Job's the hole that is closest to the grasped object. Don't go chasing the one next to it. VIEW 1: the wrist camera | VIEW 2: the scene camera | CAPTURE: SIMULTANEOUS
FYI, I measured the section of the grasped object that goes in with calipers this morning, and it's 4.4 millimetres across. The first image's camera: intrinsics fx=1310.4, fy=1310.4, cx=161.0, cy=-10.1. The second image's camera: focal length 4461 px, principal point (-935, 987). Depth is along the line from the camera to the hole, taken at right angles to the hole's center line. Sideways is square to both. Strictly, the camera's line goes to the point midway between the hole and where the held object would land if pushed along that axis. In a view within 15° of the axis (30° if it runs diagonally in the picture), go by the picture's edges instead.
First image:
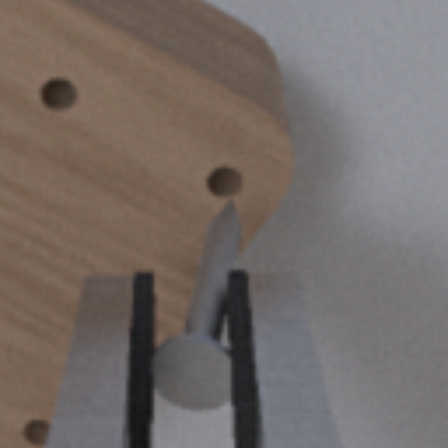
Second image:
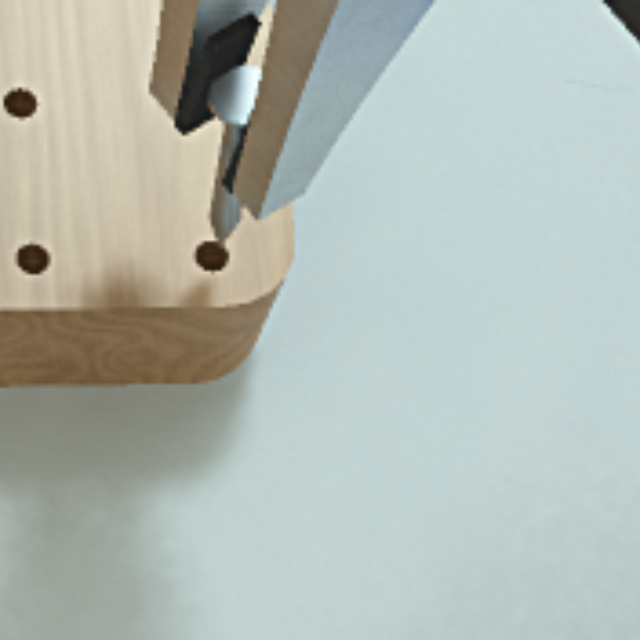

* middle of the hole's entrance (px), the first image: (224, 182)
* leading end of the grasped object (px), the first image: (231, 201)
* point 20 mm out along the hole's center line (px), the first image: (230, 274)
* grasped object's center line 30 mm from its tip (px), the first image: (198, 355)
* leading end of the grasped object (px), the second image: (220, 244)
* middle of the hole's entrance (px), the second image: (211, 256)
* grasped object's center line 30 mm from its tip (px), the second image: (243, 110)
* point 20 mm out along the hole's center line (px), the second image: (241, 184)
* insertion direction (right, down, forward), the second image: [0.04, 0.34, 0.94]
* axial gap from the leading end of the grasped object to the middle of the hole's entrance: 4.4 mm
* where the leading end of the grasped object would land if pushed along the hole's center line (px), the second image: (213, 260)
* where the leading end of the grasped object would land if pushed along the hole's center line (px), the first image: (230, 183)
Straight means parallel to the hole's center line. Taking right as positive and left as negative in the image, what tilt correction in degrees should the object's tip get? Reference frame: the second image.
-8°
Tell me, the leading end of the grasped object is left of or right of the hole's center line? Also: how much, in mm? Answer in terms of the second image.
right, 0.5 mm
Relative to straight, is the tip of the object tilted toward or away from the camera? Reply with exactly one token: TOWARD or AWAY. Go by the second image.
TOWARD
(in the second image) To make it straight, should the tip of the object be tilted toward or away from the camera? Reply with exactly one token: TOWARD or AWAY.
AWAY
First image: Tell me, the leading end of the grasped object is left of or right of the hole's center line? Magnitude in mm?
right, 0.7 mm
